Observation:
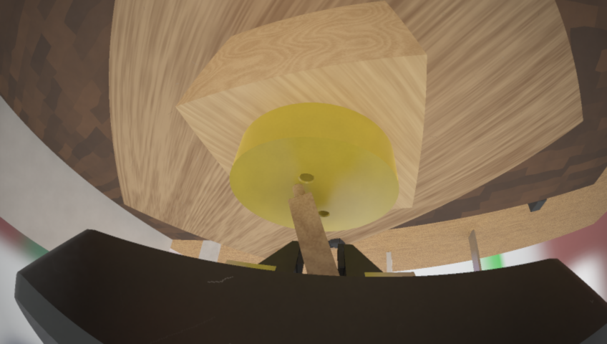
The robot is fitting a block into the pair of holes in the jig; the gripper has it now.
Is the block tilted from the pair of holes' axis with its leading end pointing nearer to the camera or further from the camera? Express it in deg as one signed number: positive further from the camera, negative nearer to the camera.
6
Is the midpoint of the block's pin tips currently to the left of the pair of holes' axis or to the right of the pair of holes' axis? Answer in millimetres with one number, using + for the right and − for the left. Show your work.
Leading end at [304, 205], pair of holes at [315, 198]
Gap along the axis ≈ 1.1 mm
Pushed straight in, it lands at [305, 203]
Its miss has a component of 10.2 px to the left
Scale that way ≈ 2.26 px/mm
Offset = 10.2 / 2.26 = 4.5 mm
Answer: -4.5
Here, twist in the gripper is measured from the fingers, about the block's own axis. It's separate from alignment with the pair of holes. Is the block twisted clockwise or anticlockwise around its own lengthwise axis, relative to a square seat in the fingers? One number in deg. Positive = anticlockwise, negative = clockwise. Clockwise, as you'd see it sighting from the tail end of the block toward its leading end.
10
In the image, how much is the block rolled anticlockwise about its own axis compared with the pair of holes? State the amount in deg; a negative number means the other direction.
-4
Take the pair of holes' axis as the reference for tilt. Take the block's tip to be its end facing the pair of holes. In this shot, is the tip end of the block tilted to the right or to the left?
It's tilted to the left.
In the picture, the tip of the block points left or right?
left
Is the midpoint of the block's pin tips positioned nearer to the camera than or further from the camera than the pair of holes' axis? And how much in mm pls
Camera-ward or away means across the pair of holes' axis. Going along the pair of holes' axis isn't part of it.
Further, 5.2 mm
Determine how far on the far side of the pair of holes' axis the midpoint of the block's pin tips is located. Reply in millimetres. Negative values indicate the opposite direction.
5.2
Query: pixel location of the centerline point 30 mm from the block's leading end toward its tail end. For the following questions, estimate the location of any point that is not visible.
[323, 266]
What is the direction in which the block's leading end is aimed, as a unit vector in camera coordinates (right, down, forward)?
[-0.24, -0.72, 0.65]
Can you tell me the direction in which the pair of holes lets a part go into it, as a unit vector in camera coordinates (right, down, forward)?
[0.10, -0.80, 0.60]
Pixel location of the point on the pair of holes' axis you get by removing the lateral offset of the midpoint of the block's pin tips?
[315, 200]
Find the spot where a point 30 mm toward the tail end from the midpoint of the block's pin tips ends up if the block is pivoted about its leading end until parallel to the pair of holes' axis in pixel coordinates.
[297, 270]
